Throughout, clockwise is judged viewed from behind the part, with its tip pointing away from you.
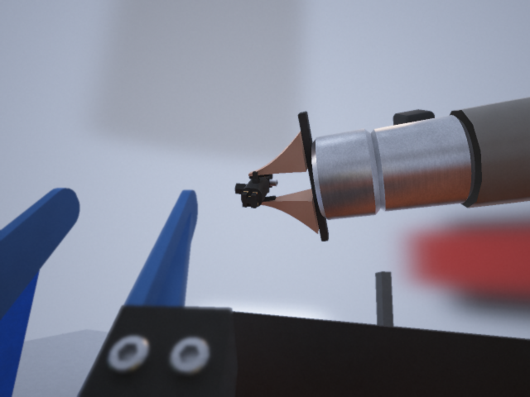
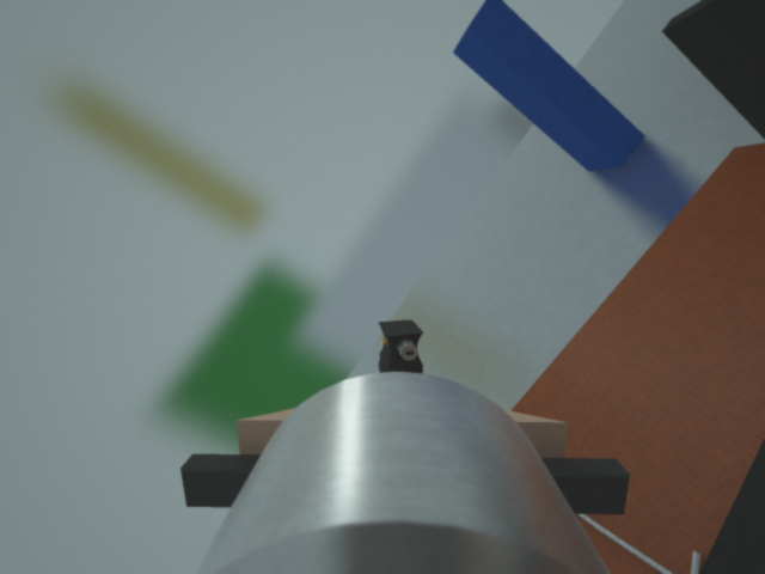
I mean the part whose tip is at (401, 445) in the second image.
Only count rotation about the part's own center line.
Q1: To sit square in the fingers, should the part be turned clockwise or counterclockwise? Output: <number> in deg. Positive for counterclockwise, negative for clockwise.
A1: -13
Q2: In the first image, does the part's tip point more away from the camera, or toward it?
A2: toward
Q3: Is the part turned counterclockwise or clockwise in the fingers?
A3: counterclockwise
